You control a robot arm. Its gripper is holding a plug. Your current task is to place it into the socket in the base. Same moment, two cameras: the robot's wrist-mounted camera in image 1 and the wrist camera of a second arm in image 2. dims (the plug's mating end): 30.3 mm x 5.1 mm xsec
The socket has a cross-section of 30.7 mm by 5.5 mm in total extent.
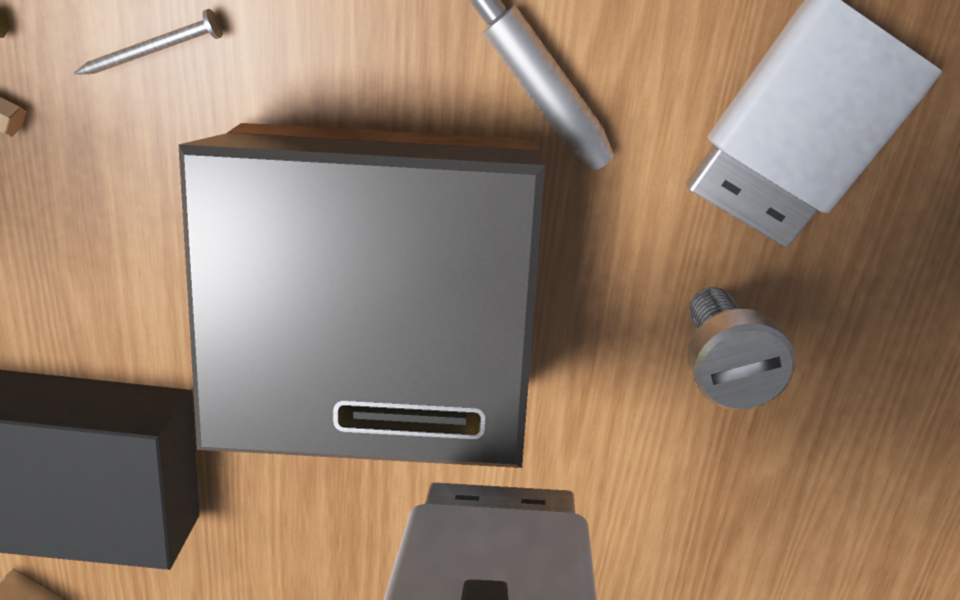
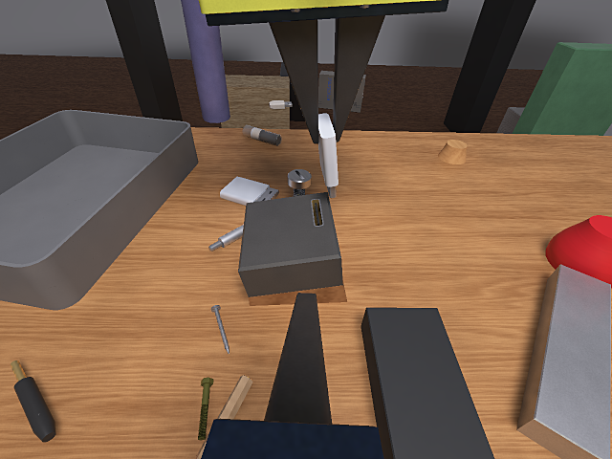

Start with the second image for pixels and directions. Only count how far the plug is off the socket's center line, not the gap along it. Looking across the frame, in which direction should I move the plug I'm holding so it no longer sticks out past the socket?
To the left.
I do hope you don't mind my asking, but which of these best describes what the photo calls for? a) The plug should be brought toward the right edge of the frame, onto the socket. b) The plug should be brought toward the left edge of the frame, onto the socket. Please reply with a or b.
b
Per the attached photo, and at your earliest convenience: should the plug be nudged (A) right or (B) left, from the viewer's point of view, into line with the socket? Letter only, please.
B
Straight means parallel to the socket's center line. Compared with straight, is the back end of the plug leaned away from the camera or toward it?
Toward the camera
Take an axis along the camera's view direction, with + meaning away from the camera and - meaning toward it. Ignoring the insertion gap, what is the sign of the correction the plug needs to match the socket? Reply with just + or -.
-
